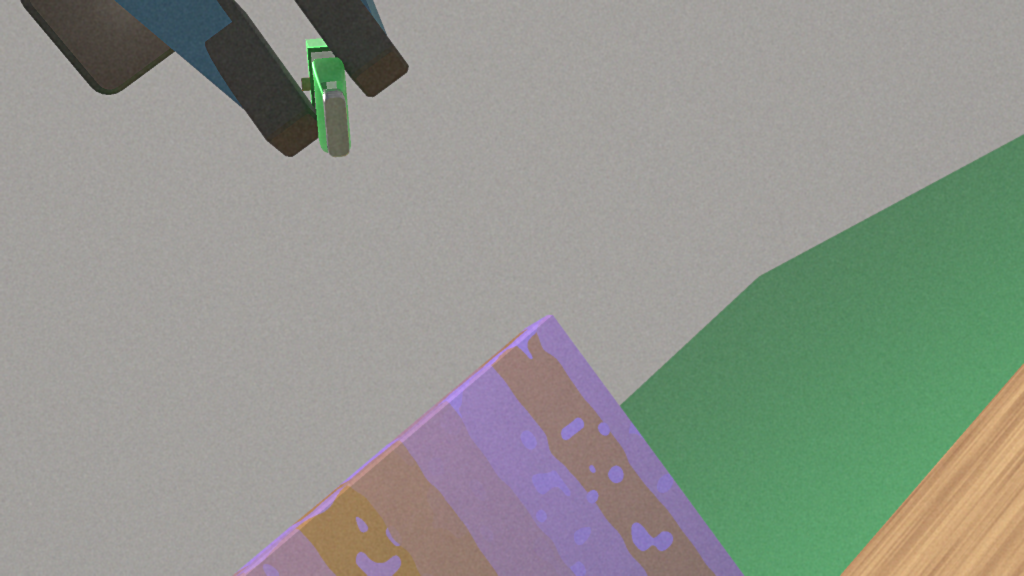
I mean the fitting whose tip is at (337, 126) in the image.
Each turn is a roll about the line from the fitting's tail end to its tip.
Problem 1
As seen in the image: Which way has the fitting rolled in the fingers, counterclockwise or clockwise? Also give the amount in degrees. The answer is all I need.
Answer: Clockwise, 32°
